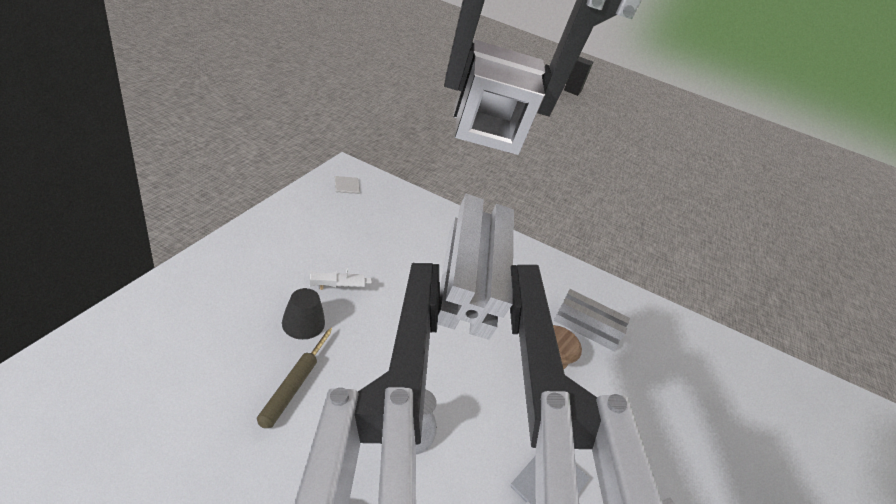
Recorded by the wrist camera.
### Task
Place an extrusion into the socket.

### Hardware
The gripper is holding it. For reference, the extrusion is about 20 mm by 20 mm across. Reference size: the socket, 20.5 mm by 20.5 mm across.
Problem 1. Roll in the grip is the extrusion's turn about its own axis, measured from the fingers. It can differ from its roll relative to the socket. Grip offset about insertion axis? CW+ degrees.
+19°
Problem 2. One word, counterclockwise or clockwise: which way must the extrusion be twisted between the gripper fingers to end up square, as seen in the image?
counterclockwise
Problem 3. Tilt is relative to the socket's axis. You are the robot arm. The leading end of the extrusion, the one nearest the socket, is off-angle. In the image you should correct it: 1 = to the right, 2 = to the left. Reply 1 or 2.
2
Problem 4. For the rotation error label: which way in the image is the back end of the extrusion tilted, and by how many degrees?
Left, 2°
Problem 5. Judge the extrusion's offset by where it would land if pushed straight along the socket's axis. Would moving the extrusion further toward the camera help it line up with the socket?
Yes
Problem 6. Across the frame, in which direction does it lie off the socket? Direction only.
left
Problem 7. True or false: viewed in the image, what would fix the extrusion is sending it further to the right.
True
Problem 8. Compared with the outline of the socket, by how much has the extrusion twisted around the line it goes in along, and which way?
Clockwise, 3°.
